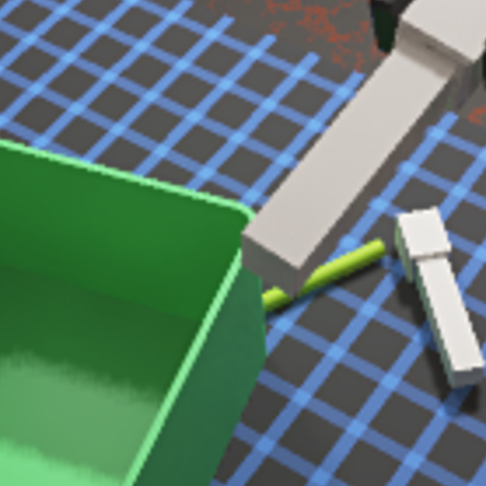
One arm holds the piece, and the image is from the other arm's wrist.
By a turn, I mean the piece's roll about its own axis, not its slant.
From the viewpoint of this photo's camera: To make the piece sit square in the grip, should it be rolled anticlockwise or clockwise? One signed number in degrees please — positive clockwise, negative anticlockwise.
-20

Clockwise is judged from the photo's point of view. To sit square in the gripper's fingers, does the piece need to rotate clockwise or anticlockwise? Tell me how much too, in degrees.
anticlockwise, 20 degrees

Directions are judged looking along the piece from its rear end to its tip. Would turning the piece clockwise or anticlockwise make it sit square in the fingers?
clockwise
